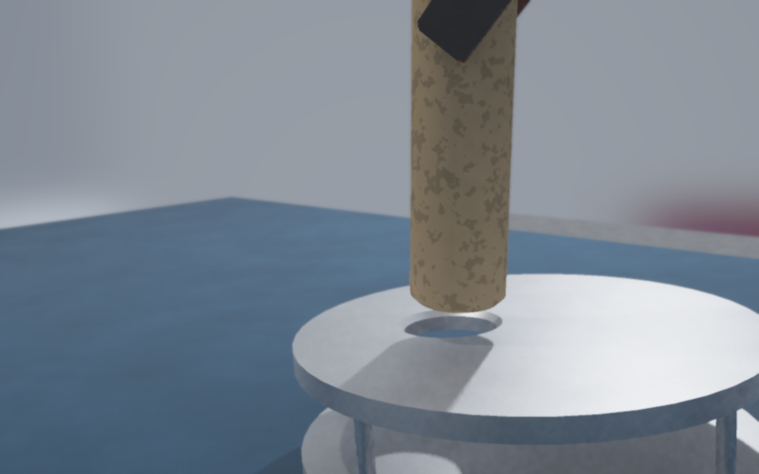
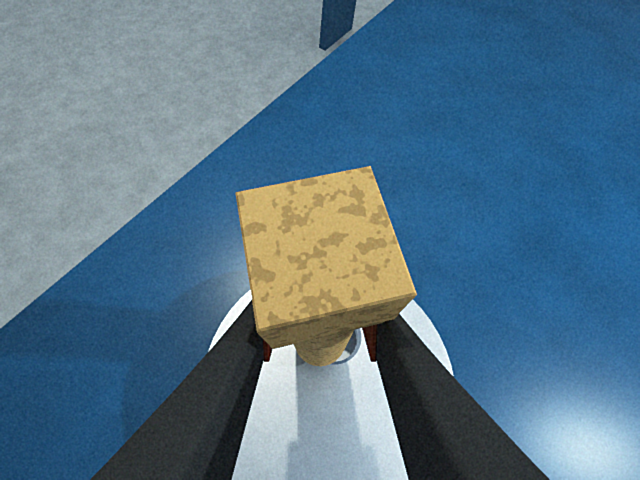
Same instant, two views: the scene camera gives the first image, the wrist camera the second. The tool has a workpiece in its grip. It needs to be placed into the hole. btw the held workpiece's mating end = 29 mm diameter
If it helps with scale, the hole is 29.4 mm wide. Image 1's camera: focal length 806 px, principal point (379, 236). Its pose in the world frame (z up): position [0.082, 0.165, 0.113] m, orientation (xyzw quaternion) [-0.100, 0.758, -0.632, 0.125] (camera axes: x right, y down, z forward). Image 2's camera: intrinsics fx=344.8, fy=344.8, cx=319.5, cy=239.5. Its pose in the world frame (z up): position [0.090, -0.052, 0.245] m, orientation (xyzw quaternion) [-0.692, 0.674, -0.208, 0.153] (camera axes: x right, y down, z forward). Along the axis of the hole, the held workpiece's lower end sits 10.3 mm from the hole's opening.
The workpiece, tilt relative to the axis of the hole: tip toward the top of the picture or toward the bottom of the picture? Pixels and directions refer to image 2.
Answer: up
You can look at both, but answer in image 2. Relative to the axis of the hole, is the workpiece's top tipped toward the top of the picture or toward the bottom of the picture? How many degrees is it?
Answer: down, 5 degrees
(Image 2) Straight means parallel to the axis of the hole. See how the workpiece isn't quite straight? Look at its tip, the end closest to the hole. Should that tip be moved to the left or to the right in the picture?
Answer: Left
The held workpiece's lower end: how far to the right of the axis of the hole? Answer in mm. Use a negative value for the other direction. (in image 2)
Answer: -9.1
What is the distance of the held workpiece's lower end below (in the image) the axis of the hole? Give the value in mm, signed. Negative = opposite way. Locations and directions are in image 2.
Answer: +5.0
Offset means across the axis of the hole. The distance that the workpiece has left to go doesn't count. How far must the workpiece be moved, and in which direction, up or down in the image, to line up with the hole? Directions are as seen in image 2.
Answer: 5.0 mm up
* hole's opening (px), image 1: (449, 322)
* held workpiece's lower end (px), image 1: (457, 298)
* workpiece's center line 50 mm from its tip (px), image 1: (461, 134)
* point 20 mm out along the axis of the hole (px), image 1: (446, 261)
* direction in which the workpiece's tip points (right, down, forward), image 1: [0.01, 0.96, 0.27]
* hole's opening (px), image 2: (333, 335)
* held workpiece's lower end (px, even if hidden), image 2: (319, 339)
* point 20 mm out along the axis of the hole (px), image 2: (338, 325)
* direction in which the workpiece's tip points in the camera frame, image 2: [0.00, 0.42, 0.91]
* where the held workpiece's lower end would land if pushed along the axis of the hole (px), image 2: (318, 343)
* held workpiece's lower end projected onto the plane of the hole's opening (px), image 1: (459, 331)
